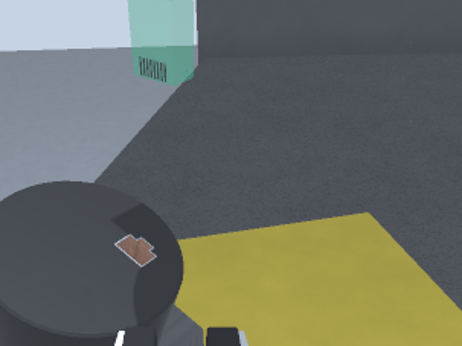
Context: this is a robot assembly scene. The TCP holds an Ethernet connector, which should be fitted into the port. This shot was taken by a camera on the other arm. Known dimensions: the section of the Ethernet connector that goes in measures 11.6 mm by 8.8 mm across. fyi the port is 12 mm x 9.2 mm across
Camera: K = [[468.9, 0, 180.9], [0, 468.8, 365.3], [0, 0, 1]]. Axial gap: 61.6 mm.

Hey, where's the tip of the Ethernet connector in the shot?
x=163, y=76

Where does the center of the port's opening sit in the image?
x=135, y=250

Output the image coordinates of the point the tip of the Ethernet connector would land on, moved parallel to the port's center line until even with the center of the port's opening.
x=126, y=265

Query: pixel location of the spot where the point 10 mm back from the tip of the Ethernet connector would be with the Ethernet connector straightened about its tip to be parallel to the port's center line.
x=173, y=26

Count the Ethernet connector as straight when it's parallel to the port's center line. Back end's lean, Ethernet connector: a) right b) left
b

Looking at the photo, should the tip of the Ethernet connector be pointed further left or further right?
It should be pointed further left.

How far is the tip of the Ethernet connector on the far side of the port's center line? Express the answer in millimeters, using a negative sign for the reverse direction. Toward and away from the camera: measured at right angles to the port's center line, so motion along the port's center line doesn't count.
-7

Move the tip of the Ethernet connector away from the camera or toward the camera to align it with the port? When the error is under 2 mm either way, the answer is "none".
Away
